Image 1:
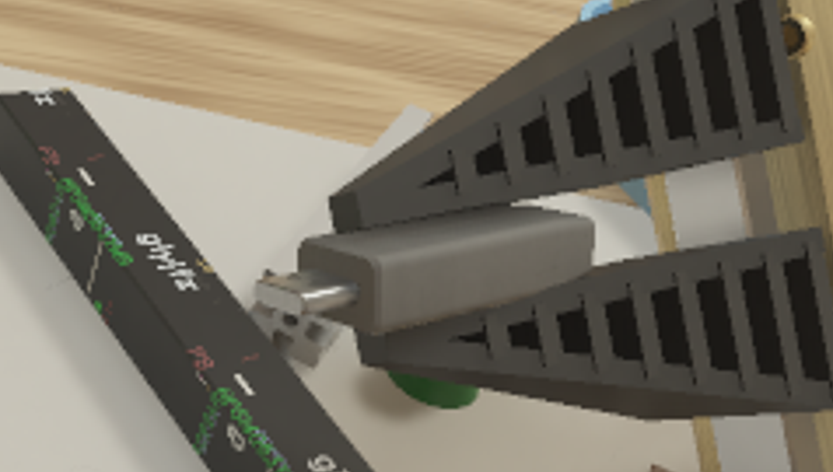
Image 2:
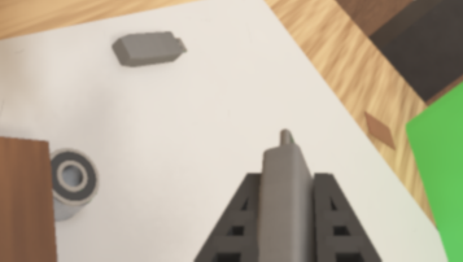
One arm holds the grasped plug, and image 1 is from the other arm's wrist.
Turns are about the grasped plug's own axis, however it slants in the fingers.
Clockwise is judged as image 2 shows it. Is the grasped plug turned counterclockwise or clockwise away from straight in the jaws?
counterclockwise
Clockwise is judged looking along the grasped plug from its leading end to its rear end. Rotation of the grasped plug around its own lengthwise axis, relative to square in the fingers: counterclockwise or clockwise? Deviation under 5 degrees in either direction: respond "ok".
clockwise
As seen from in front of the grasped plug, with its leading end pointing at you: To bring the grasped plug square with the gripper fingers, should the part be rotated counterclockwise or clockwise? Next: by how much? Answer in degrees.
counterclockwise, 18 degrees
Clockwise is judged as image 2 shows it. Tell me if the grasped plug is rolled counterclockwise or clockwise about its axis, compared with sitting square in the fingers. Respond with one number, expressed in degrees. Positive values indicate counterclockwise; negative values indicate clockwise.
18
